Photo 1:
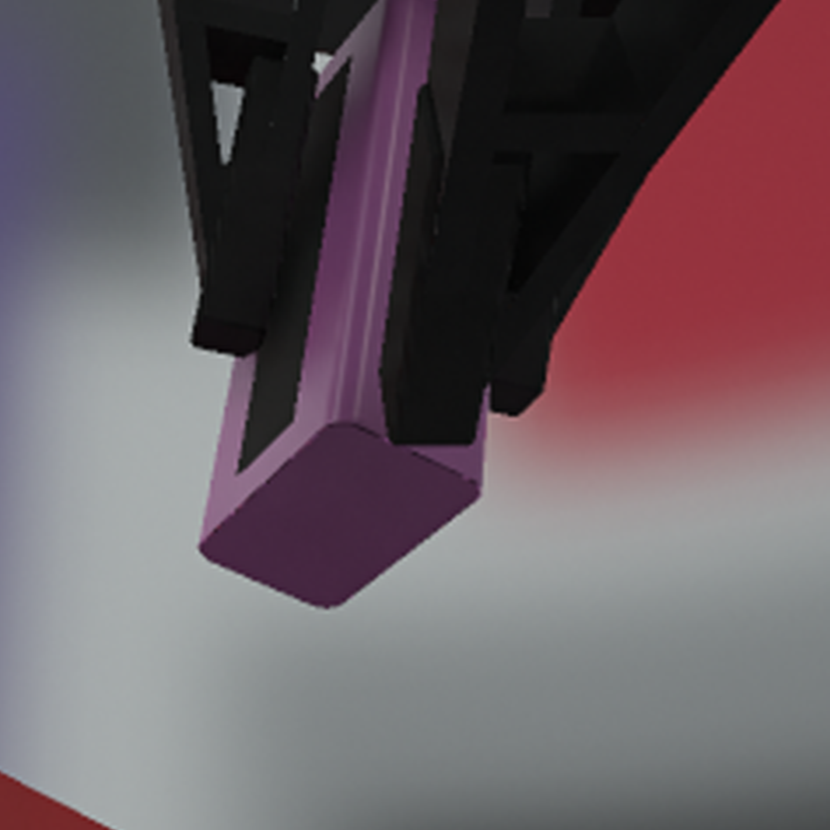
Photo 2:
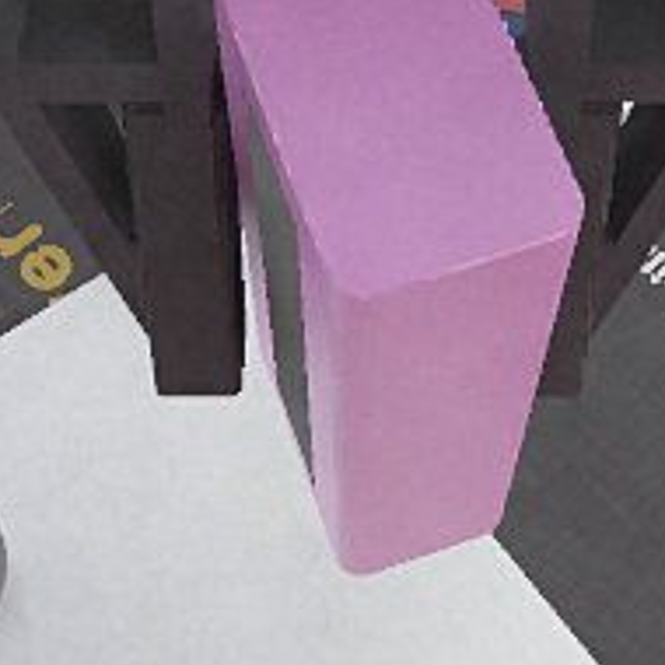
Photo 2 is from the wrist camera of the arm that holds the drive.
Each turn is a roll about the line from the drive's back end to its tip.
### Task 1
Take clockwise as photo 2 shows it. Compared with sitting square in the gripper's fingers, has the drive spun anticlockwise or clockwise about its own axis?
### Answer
anticlockwise

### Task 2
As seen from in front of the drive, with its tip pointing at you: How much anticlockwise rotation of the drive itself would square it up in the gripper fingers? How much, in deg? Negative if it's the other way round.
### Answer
19
